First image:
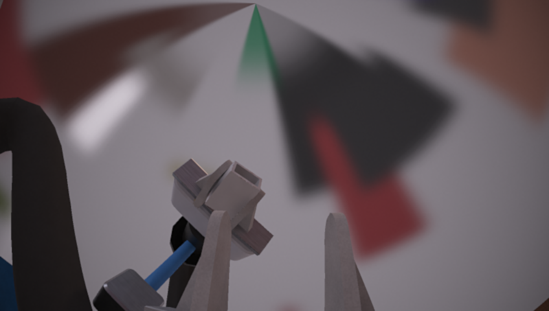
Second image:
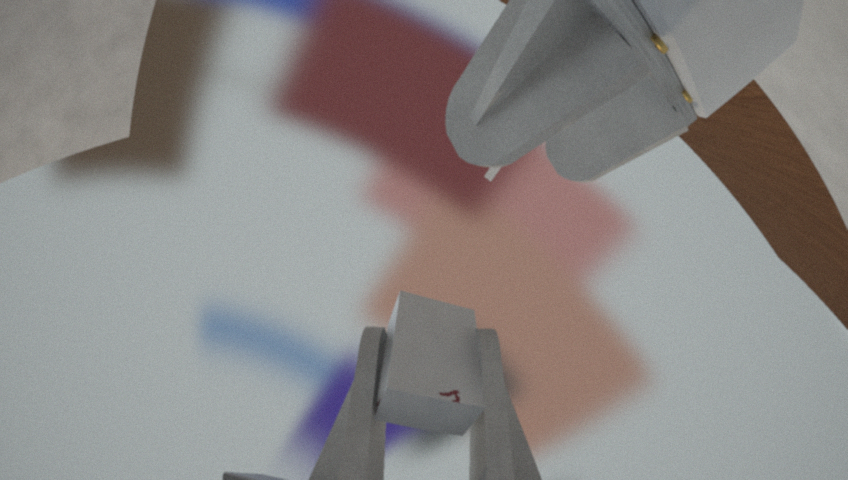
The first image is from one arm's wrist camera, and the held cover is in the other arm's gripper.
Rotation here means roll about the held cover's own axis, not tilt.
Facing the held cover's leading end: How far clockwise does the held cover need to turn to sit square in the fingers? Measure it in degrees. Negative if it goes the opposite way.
18
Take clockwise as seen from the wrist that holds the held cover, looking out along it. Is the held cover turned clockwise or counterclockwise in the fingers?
clockwise
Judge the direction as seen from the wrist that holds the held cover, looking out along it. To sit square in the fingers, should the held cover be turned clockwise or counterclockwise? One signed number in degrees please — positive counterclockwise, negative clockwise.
18
